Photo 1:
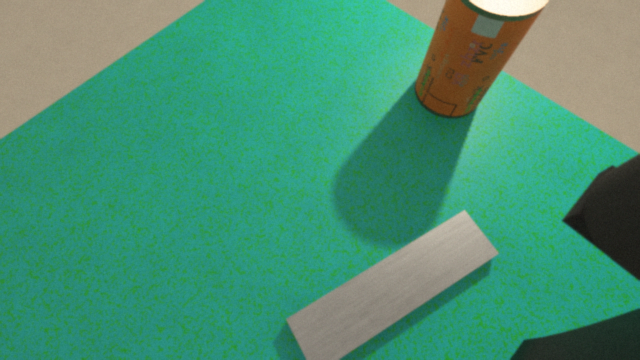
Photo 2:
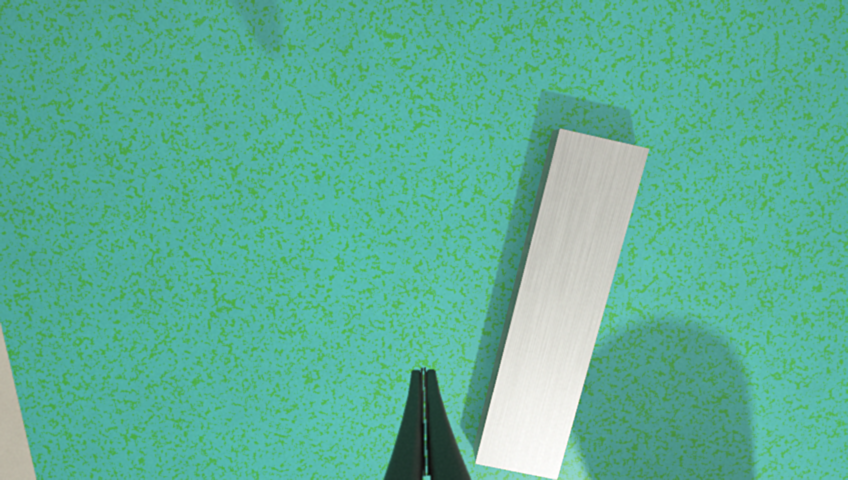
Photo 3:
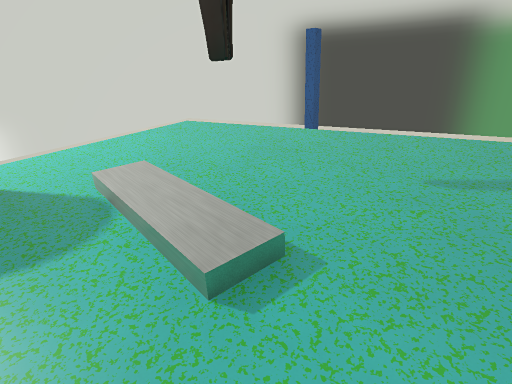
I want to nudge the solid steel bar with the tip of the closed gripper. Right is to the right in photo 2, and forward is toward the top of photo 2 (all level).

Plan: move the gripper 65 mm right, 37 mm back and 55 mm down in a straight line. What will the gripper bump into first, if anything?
Nothing
